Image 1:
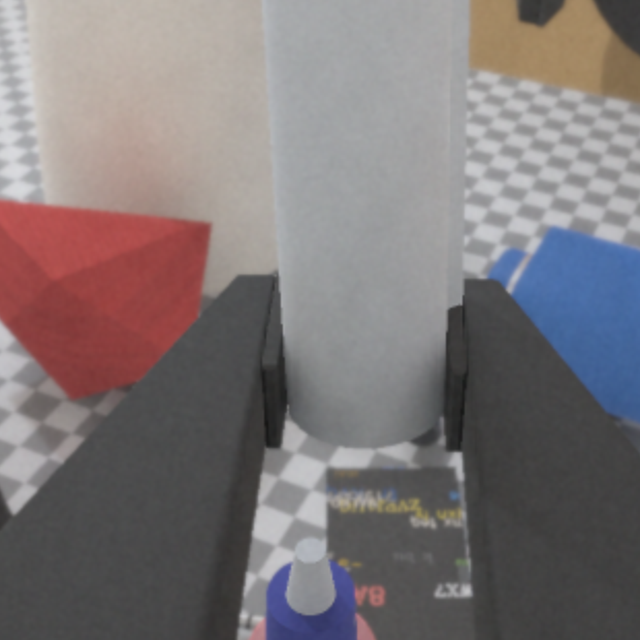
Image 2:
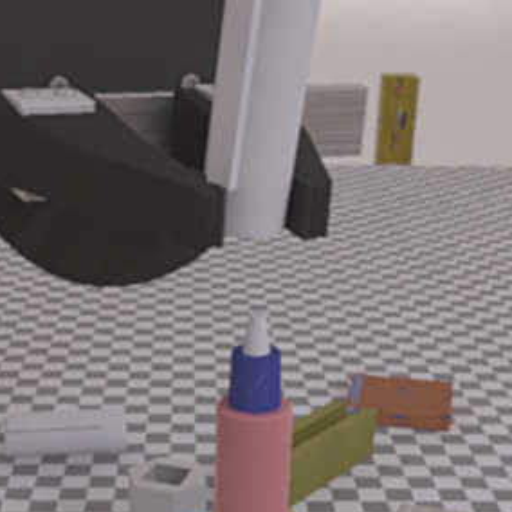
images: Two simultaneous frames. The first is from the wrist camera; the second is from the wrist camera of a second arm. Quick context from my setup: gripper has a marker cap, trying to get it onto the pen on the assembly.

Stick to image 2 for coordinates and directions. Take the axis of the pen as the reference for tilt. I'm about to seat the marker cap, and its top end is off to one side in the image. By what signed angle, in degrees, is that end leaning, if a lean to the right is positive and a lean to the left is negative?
7°

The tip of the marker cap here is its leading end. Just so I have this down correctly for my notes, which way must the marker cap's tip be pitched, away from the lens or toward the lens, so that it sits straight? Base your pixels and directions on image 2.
Toward

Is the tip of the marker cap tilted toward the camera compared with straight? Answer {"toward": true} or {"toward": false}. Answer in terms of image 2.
{"toward": false}

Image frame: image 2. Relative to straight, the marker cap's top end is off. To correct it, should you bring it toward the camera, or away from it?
away

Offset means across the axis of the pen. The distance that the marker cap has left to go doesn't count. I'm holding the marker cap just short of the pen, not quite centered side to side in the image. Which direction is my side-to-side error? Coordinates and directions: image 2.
Leftward.

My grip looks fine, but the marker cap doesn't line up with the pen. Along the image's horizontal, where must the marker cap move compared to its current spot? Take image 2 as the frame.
To the right of it.

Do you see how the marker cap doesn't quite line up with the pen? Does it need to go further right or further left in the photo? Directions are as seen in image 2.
It needs to go further right.

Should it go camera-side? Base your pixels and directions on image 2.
No.

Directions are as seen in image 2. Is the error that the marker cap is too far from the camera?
No

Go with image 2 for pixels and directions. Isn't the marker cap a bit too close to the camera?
Yes
